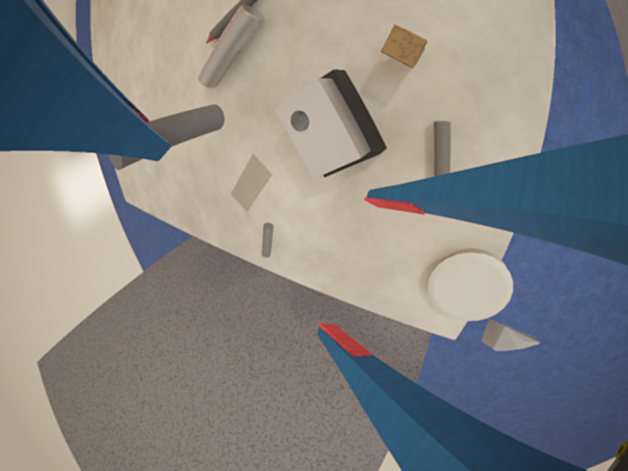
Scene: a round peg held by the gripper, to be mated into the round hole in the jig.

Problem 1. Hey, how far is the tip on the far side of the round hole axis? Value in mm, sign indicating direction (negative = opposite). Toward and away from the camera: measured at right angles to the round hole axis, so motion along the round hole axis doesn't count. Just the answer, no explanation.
-11.2
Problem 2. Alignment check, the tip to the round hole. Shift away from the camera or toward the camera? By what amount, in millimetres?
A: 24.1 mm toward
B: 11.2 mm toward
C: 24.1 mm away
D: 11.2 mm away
D
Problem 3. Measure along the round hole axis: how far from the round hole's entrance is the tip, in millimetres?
87.3 mm
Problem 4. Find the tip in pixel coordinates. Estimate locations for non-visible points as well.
(214, 117)
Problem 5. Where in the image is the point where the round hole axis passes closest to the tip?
(211, 151)
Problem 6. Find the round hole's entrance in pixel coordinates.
(299, 121)
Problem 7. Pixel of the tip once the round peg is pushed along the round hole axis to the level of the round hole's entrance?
(306, 98)
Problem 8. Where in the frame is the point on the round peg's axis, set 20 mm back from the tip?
(183, 126)
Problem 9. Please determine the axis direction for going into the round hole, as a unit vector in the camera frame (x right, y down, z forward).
[0.51, -0.51, 0.70]
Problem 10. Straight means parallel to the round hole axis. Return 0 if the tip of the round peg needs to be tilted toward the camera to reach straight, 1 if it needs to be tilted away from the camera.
0
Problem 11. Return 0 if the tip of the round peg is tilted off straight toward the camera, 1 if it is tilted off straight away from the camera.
1
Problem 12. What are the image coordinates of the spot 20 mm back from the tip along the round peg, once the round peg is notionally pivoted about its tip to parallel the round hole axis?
(181, 127)
